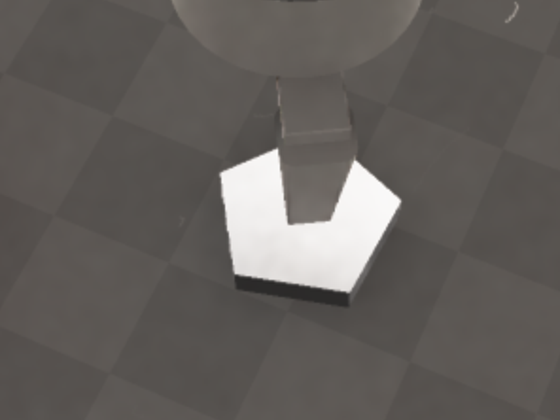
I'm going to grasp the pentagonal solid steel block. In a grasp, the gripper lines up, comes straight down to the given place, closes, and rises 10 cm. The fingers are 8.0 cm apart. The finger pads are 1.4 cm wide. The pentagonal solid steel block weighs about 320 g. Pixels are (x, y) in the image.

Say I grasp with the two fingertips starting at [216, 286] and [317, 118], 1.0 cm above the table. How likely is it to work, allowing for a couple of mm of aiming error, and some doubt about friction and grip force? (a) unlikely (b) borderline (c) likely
b
